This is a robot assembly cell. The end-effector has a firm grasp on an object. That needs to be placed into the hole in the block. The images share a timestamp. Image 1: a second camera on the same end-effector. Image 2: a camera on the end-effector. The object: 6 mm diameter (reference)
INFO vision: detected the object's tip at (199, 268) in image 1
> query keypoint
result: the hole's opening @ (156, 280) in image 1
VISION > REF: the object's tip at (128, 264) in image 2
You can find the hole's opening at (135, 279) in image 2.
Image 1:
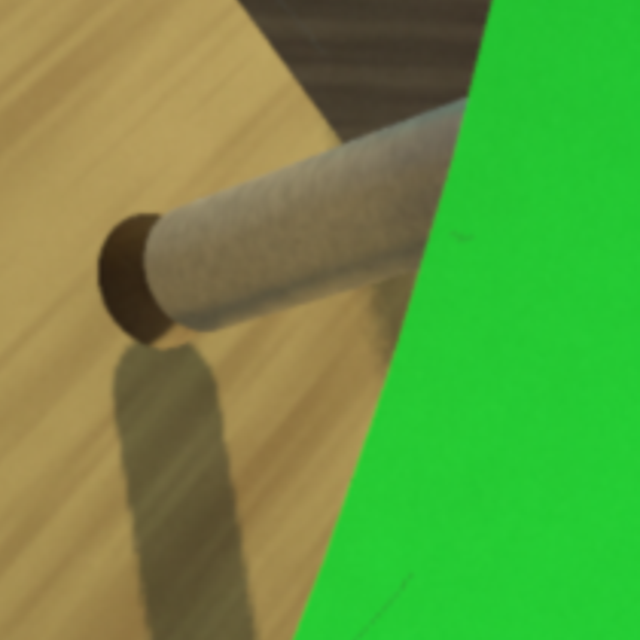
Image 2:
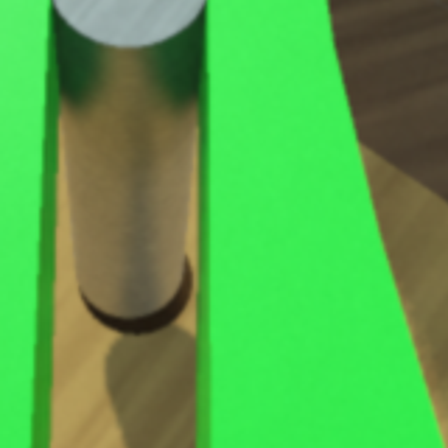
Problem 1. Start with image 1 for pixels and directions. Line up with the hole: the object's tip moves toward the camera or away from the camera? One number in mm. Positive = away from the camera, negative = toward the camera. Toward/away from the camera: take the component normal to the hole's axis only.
+0.5
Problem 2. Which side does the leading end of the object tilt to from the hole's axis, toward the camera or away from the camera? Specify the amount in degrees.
0°
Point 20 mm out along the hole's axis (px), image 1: (438, 183)
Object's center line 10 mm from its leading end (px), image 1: (338, 221)
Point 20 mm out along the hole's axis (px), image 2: (137, 157)
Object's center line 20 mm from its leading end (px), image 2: (129, 133)
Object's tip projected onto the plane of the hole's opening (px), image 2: (128, 285)
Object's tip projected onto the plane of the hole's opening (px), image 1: (149, 285)
